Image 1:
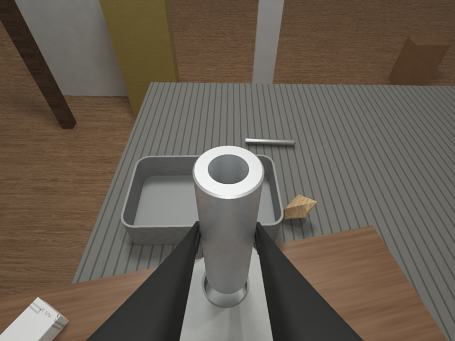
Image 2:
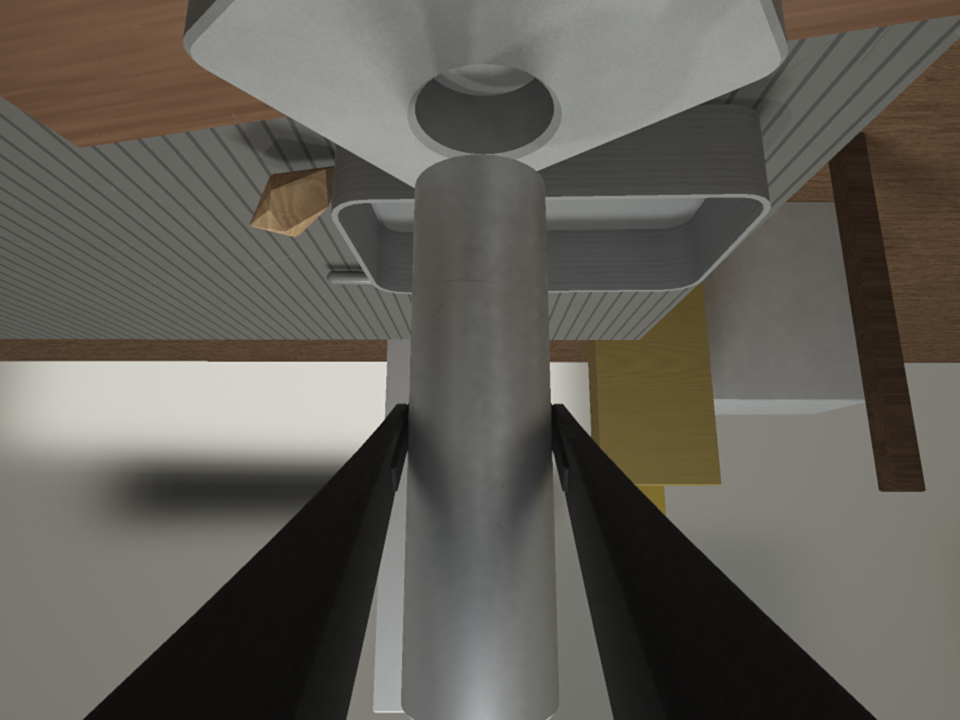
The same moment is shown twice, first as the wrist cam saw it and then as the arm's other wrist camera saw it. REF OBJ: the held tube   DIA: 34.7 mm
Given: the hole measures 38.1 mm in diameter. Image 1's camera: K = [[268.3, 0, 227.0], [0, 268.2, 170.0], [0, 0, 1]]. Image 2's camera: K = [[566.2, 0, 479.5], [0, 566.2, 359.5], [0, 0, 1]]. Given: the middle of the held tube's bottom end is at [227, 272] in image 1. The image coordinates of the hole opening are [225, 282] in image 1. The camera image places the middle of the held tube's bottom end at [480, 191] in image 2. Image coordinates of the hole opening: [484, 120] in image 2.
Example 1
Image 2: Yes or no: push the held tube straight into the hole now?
Yes. It's lined up and straight, so guide it straight in.

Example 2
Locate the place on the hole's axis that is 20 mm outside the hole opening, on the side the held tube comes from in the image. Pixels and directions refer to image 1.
[225, 273]

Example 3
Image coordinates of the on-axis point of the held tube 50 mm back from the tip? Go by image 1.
[227, 242]

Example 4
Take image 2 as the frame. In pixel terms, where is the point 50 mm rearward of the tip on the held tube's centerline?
[480, 375]

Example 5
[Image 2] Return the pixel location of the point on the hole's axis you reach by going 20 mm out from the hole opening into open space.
[484, 186]

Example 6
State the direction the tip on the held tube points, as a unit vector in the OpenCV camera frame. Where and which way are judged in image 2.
[0.00, -0.98, 0.22]

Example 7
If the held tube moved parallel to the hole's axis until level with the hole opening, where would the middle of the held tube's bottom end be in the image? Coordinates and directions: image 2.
[480, 122]

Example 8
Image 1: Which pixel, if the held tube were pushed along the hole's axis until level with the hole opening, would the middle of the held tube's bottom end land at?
[227, 281]

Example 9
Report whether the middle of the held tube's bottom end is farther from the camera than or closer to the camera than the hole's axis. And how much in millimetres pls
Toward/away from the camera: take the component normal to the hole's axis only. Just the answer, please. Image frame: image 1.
farther, 1 mm
